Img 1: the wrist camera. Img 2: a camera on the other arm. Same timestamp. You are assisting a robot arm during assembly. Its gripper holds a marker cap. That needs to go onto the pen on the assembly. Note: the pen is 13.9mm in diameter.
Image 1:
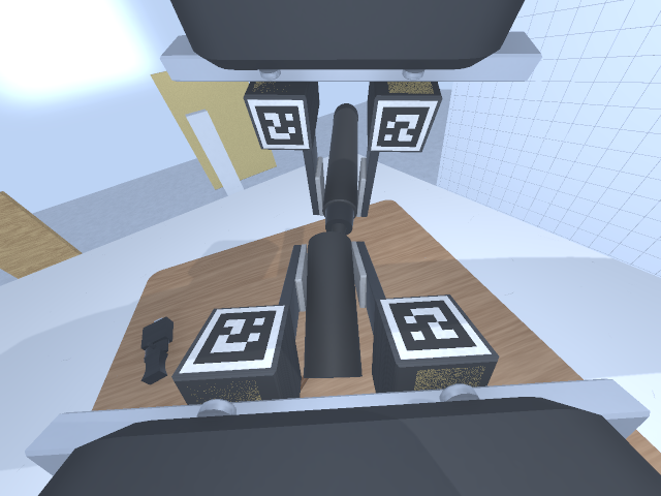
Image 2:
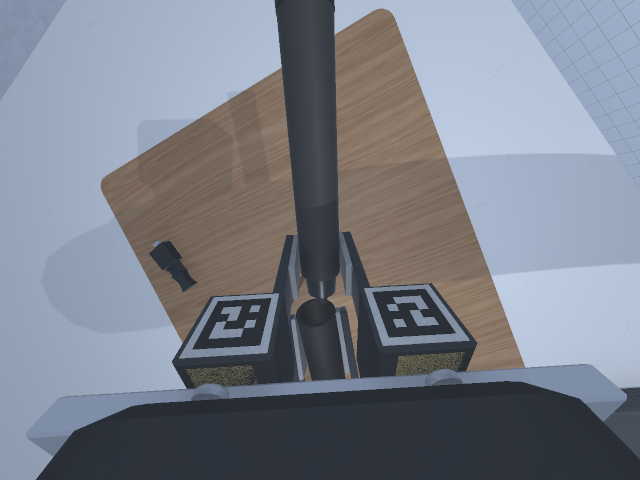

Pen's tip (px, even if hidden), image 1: (338, 239)
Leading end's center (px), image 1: (329, 243)
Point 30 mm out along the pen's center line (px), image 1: (333, 304)
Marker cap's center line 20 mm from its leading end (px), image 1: (330, 288)
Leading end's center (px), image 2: (315, 311)
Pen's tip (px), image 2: (322, 301)
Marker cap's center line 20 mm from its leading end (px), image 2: (321, 341)
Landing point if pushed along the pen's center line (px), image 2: (315, 304)
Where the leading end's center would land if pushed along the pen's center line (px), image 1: (330, 236)

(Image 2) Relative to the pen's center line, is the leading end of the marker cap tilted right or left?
Left

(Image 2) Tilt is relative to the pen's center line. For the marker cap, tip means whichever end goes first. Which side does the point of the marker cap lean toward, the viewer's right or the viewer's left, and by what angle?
The viewer's left, 5°

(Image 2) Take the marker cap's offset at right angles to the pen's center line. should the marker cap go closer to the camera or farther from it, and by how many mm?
farther from the camera, 2 mm

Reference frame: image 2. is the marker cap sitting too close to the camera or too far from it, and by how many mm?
too close to the camera, 2 mm

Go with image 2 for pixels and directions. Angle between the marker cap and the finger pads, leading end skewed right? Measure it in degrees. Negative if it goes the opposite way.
2

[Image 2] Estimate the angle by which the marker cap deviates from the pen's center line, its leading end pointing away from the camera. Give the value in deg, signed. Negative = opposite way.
-3

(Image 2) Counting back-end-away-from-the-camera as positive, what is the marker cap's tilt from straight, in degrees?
3 degrees

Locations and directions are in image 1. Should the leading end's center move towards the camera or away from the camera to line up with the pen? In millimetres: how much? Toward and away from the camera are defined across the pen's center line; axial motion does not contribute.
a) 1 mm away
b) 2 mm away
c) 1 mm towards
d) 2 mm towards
b

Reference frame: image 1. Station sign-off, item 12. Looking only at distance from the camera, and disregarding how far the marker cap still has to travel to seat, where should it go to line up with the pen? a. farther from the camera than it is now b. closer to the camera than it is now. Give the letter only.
a

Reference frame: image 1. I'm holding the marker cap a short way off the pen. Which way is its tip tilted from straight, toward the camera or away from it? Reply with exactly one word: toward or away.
toward

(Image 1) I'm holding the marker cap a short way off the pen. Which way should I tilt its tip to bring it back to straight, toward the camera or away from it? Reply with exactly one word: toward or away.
away

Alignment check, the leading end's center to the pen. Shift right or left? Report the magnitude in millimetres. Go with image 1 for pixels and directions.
3 mm right

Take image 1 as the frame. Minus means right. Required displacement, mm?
-3 mm
